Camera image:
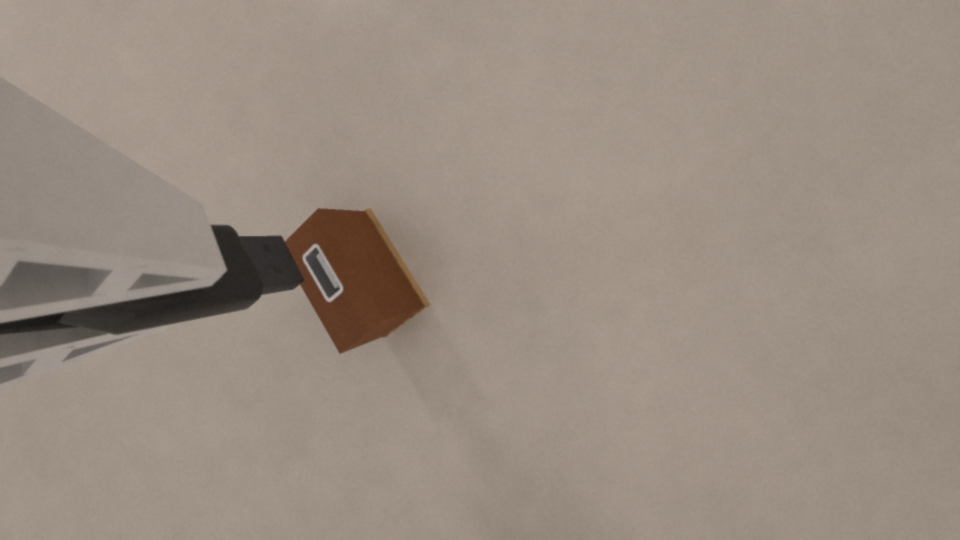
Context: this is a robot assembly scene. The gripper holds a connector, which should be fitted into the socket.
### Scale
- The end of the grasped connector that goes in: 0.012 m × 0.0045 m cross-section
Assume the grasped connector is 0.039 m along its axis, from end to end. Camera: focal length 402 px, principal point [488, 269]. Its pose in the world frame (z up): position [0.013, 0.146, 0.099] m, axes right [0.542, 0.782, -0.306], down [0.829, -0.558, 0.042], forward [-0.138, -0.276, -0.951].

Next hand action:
Roll the connector 3° counterclockwise, as seen from its back end. Shift the connector 3.3 mm down in the image and 2.0 mm toward the camera. Then guide it straight in.
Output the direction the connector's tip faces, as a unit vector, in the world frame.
[0.00, 0.09, -1.00]
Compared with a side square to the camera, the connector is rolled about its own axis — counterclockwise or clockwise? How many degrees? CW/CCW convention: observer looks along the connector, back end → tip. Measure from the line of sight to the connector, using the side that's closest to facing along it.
counterclockwise, 27°
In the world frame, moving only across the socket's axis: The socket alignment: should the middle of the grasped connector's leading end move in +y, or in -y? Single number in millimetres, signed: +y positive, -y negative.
0.1
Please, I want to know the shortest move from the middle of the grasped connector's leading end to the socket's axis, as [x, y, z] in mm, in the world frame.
[3.9, 0.1, 0.0]
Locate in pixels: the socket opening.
[322, 272]
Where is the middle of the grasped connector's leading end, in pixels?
[288, 262]
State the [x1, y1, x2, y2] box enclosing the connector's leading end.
[270, 234, 305, 290]
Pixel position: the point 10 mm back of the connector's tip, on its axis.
[247, 266]
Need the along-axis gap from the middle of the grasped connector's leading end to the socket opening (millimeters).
7.8 mm
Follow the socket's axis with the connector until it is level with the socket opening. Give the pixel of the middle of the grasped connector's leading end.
[314, 260]
